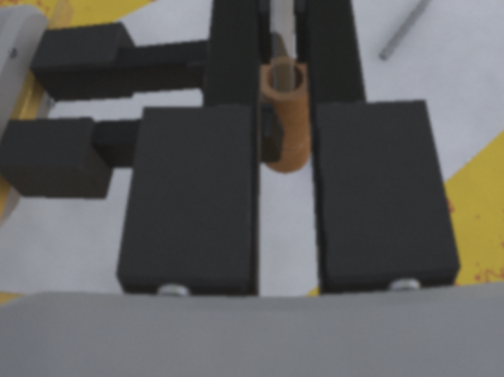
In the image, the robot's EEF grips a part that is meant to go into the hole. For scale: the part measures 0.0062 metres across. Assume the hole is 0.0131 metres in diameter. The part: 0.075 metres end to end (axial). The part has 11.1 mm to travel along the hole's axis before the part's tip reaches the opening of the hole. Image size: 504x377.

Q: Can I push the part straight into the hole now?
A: Not yet. Swing the part's tail end 6° toward the viewer, pivoting on its leading end. Move the part 13.1 mm away from the viewer. Then push it straight in.
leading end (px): (284, 87)
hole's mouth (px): (284, 77)
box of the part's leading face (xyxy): [274, 81, 293, 94]
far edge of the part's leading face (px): (284, 81)
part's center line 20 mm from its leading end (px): (282, 42)
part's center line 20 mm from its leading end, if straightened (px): (283, 47)
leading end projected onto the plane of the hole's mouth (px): (284, 108)
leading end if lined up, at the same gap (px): (284, 56)
